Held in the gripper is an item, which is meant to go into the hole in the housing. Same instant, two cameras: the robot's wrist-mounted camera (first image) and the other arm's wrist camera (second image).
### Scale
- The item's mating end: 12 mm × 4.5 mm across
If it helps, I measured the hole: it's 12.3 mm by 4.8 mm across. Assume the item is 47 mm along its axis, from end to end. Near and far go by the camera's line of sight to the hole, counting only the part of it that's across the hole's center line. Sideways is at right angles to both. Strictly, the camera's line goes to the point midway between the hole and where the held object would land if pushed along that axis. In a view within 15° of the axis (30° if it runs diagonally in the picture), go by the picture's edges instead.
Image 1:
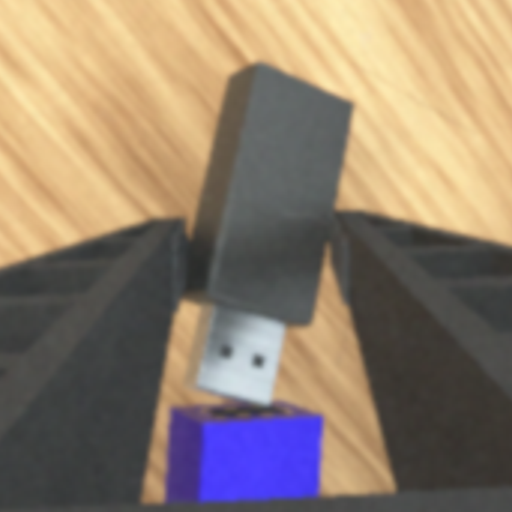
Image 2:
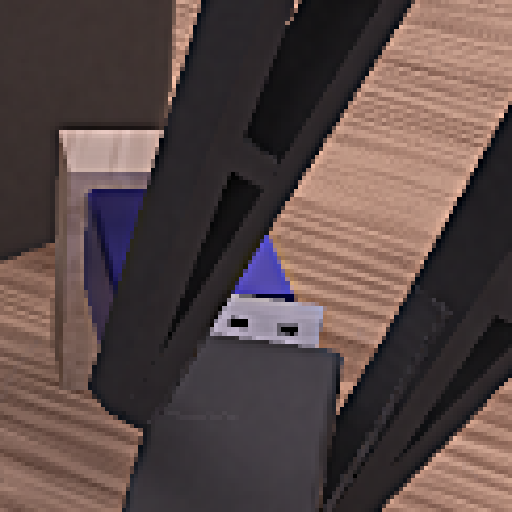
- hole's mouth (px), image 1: (246, 411)
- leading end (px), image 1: (226, 396)
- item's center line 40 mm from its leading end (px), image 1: (282, 131)
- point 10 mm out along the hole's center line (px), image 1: (250, 343)
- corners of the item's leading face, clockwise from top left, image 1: (181, 386), (196, 387), (270, 406), (254, 405)
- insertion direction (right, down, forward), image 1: [-0.06, 1.00, 0.01]
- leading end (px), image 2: (267, 315)
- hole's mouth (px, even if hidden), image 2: (201, 345)
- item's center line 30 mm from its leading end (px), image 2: (230, 479)
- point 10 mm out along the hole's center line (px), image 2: (214, 385)
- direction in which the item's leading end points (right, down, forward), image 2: [0.18, -0.66, 0.73]
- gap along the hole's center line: 3 mm
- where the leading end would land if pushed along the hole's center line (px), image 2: (262, 302)
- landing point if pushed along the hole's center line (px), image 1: (224, 421)
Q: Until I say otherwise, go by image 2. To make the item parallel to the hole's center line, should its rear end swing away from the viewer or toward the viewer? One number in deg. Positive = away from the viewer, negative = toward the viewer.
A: -3
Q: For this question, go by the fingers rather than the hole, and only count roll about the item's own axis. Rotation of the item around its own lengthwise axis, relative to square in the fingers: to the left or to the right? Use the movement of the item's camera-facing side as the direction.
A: left
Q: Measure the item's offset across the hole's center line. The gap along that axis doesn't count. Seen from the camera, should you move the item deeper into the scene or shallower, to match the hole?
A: Deeper
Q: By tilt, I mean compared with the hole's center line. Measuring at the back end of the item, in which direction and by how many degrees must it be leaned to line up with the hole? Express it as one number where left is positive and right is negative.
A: -18°
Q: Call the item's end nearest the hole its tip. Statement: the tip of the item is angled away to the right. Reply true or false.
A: true
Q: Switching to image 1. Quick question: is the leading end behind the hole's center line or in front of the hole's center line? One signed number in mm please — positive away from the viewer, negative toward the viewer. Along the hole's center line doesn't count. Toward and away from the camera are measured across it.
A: -7
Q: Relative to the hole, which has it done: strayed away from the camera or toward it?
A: toward
